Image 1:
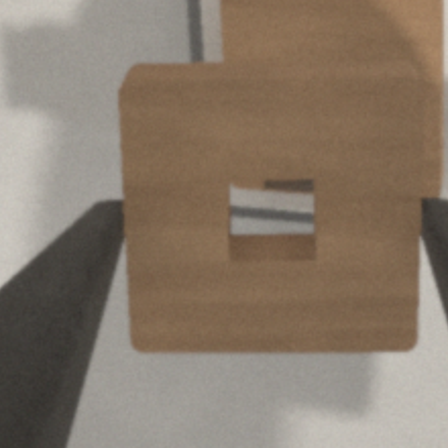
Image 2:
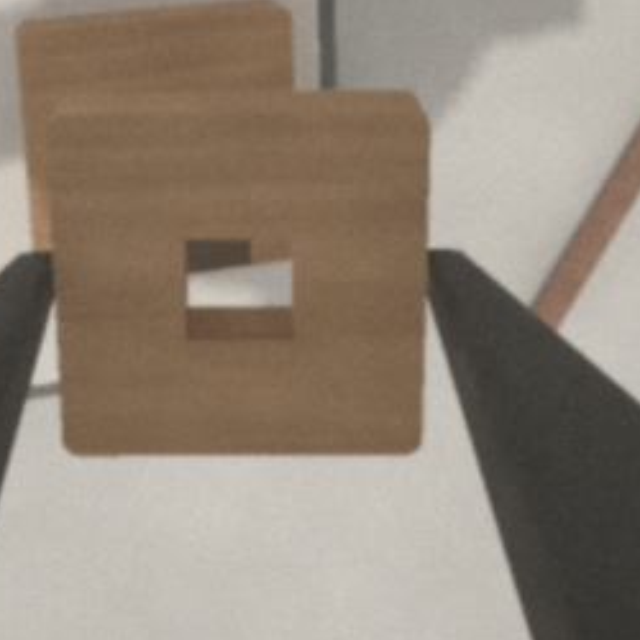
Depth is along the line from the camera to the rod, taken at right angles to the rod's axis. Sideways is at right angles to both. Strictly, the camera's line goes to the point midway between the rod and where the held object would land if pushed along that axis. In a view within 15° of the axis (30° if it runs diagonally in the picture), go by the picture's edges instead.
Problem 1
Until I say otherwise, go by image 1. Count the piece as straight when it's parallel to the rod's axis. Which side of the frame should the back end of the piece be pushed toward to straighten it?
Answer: Left
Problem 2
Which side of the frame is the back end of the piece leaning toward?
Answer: Right
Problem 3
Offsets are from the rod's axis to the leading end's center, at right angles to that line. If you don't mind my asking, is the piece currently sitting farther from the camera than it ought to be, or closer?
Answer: farther
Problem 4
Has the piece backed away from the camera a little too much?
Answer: Yes
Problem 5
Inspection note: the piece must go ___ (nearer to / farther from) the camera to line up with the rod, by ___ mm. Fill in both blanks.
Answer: Nearer to, 1.2 mm
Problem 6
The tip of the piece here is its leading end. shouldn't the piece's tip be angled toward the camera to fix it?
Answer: yes
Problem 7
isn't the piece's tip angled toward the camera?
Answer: no
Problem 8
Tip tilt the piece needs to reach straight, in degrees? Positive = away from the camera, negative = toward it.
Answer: -8°
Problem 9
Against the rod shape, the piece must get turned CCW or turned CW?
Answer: CCW
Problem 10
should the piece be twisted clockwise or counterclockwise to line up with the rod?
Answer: counterclockwise
